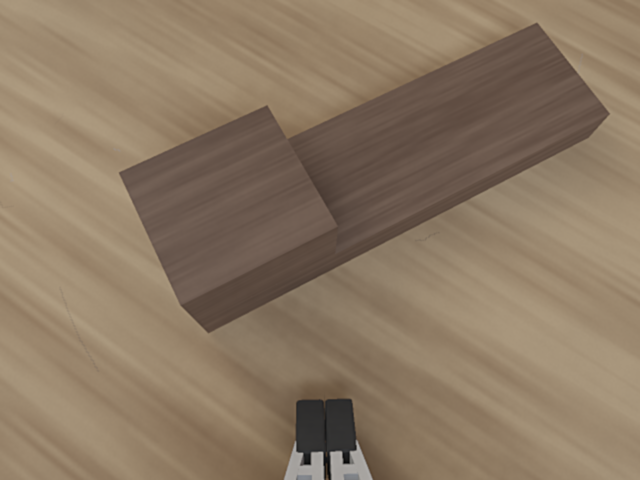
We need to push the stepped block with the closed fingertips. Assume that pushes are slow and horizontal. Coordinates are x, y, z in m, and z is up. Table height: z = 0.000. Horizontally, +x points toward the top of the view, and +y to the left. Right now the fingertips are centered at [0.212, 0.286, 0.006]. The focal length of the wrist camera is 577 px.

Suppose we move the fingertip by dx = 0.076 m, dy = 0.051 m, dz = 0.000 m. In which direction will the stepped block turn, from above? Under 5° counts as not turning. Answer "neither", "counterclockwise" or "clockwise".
clockwise
